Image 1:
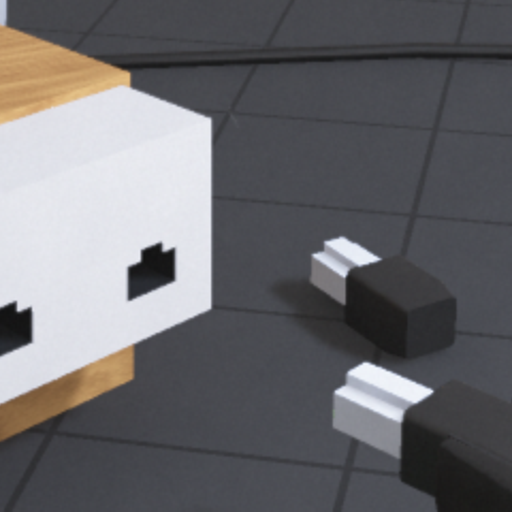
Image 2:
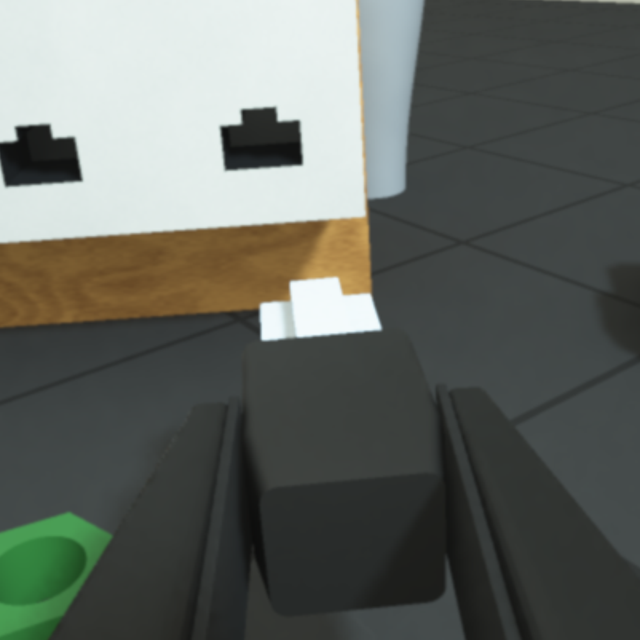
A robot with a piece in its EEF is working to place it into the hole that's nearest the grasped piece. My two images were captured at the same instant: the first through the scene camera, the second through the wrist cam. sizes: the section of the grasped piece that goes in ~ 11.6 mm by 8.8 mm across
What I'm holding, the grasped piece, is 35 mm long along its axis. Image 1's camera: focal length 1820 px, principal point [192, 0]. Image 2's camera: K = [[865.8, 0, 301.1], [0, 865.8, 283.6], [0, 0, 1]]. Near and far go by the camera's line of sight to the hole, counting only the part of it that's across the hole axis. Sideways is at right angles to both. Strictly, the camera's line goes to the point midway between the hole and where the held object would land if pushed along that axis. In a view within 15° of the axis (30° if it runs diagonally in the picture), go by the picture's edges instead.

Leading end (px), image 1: [354, 396]
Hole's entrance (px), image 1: [151, 274]
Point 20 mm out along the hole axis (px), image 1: [230, 311]
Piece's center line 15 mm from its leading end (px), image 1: [426, 429]
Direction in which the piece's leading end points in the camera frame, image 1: [-0.73, -0.21, 0.65]
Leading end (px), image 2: [317, 325]
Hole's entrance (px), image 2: [261, 145]
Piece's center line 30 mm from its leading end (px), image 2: [347, 498]
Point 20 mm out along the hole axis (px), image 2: [256, 184]
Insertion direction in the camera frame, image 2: [-0.01, -0.39, 0.92]
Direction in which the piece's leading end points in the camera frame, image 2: [-0.06, -0.39, 0.92]
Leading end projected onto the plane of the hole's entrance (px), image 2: [309, 202]
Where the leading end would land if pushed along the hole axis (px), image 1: [178, 309]

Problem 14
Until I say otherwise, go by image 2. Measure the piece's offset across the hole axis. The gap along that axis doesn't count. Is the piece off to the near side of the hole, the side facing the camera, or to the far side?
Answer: far

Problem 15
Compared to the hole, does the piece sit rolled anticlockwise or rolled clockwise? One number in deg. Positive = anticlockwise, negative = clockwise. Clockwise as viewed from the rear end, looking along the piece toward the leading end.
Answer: 0

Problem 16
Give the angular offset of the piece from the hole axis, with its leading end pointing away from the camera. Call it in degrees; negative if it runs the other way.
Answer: 0

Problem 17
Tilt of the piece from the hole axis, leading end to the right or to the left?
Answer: Left

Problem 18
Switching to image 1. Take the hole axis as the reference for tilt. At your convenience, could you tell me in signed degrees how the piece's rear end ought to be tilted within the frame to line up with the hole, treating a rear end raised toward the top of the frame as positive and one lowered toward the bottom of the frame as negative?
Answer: -2°

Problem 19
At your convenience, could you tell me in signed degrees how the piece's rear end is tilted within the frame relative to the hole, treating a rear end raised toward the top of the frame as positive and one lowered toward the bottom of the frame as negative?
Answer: +2°
